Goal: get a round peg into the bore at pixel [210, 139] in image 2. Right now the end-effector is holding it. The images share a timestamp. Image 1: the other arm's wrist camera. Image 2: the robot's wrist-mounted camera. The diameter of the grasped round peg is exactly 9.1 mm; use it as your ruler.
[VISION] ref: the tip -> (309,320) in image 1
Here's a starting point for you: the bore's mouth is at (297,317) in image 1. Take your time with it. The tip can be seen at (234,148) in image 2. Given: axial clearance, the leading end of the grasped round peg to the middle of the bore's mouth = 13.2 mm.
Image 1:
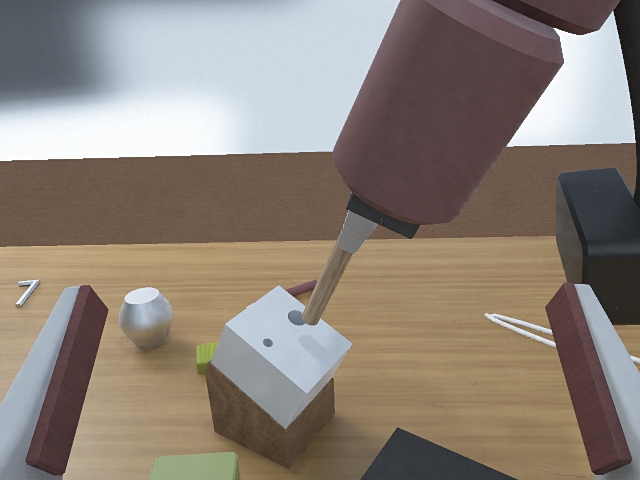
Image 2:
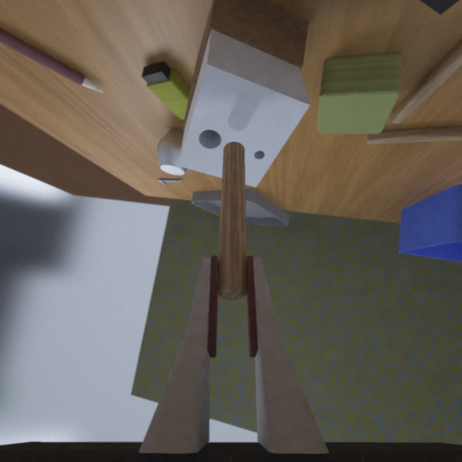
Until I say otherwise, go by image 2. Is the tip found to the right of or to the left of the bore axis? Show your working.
Tip at (234,148), bore at (210,139)
Gap along the axis ≈ 13.2 mm
Pushed straight in, it lands at (234,129)
Its miss has a component of 23.6 px to the right
Scale that way ≈ 2.15 px/mm
Offset = 23.6 / 2.15 = 11.0 mm
=> Right

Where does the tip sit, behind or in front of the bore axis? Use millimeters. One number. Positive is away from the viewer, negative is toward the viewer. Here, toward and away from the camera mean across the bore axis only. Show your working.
Image 2: tip at (234,148), bore at (210,139)
Image 1: tip at (309,320), bore at (297,317)
Let g be the gap along the axis, d the offset away from image 2's camera, and s the offset to the right in image 2
s ≈ 11.0 mm
In image 2 it looks 2.6 mm out along the axis: 0.6 g + 0.8 d - 0.05 s = 2.6
In image 1 it looks 6.0 mm across the axis (right is positive): -1.0 d = 6.0
Solving: g = 13.3 mm, d = -6.0 mm
=> -6.0

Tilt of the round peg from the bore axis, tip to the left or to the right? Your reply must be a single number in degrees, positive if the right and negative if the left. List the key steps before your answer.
Tip at (234,148)
50 mm back along its center line: (232,250)
If it were straight, that would be at (234,249)
The difference has a component of 1.3 px to the left
At about 3.06 px/mm, that's 1.3 / 3.06 = 0.4 mm
Its tail end leans asin(0.4 / 50) = 0° that way
=> 0
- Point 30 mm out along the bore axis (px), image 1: (316,279)
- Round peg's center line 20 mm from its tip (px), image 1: (322,292)
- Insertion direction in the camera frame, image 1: [-0.35, 0.74, 0.58]
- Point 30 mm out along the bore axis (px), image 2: (206,186)
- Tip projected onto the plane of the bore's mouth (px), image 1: (300,336)

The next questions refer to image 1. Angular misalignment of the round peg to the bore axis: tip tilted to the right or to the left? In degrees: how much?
1° right
